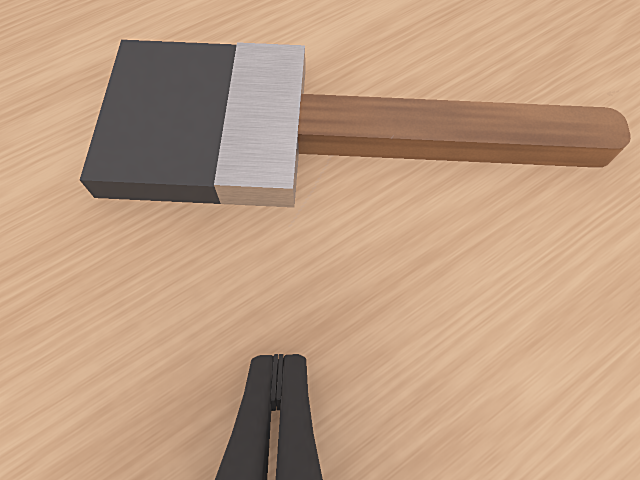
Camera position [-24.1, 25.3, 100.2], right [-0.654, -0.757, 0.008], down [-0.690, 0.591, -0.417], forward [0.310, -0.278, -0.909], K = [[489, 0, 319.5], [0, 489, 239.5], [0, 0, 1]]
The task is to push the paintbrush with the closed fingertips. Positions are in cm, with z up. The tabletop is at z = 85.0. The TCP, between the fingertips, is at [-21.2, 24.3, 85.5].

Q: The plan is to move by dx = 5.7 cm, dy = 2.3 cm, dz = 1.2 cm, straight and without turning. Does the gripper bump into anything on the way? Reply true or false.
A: false
